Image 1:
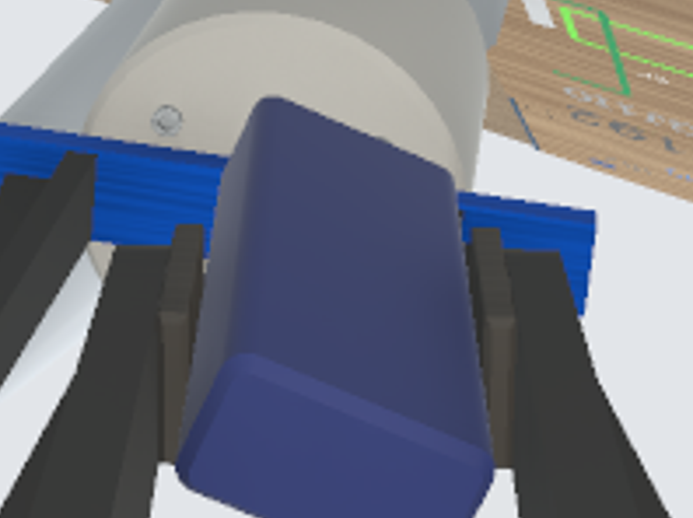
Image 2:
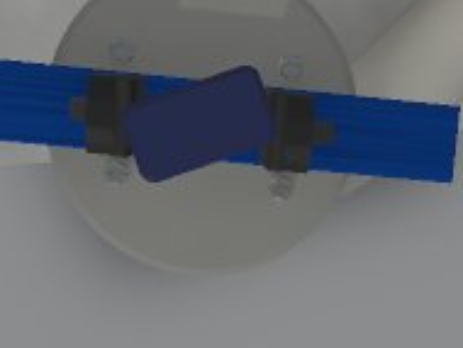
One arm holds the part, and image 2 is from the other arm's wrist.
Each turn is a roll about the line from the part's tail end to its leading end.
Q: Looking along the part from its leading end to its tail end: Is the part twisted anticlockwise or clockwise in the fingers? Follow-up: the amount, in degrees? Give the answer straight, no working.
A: 24.0° anticlockwise
